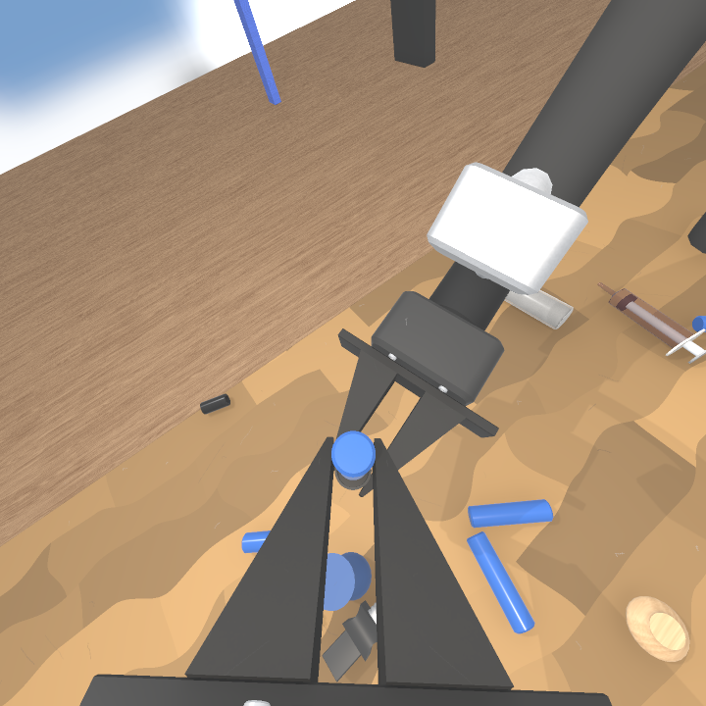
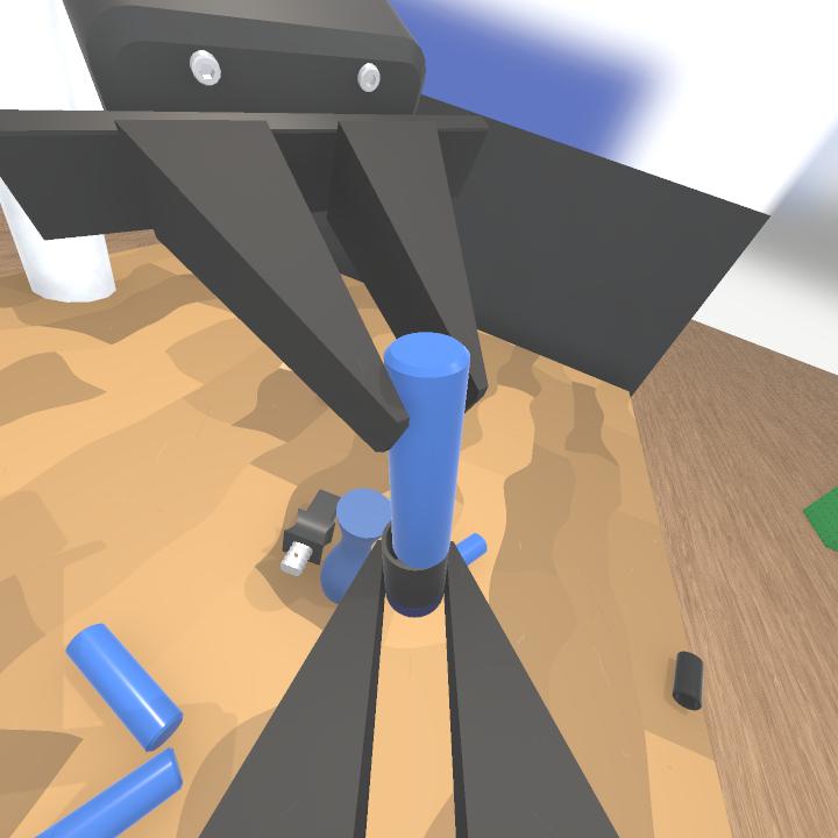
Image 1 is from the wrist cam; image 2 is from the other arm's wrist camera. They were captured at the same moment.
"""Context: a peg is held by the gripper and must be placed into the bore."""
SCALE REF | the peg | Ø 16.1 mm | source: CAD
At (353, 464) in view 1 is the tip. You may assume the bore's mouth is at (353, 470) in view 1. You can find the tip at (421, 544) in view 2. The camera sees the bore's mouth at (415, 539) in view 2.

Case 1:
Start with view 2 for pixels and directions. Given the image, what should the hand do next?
Move the peg 1.6 mm left and 2.5 mm to the far side. Then slide it straight in.
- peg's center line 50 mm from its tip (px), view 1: (353, 456)
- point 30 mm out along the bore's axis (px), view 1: (353, 467)
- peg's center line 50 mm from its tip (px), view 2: (425, 400)
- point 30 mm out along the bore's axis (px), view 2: (416, 465)
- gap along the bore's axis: 1.1 mm
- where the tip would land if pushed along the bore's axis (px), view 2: (421, 546)
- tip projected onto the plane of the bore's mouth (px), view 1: (353, 464)
